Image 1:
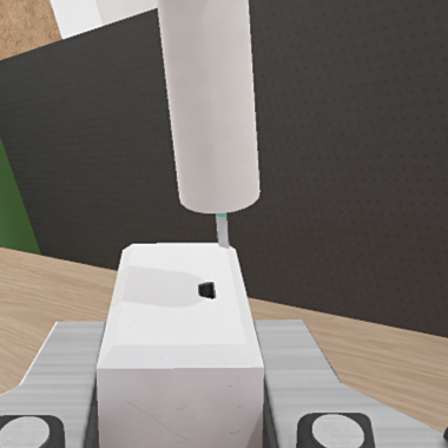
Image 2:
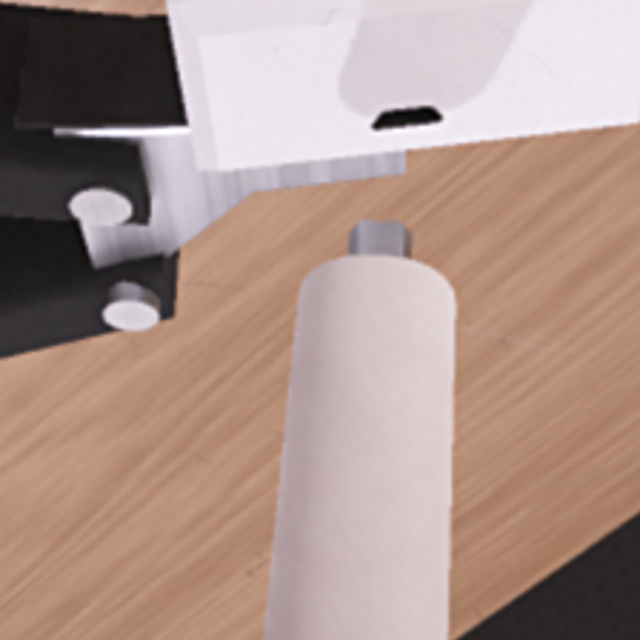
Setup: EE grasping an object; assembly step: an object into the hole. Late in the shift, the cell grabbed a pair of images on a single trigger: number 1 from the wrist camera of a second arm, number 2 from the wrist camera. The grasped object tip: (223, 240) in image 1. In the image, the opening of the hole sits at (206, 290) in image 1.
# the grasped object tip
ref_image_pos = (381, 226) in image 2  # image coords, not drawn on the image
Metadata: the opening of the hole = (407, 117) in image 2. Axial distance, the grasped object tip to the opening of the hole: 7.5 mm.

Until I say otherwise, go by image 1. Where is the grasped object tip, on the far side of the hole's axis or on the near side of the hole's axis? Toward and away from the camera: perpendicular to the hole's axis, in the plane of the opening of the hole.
near side
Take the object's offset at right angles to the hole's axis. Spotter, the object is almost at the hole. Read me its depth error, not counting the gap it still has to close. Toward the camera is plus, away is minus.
+3 mm
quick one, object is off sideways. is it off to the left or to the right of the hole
to the right
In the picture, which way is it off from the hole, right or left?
right
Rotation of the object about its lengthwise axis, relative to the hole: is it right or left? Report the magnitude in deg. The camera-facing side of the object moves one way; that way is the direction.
left, 2.6°
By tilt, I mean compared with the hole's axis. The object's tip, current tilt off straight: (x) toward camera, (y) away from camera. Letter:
y
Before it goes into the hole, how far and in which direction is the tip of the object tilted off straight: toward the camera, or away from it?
10.6° away from the camera
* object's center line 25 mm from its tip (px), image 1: (204, 24)
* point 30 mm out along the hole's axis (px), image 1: (207, 40)
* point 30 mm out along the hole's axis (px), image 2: (481, 520)
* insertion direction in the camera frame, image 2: [-0.12, -0.83, 0.54]
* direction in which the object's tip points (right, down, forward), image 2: [0.06, -0.78, 0.62]
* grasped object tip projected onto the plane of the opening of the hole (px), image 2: (367, 139)
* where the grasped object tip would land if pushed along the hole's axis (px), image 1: (223, 300)
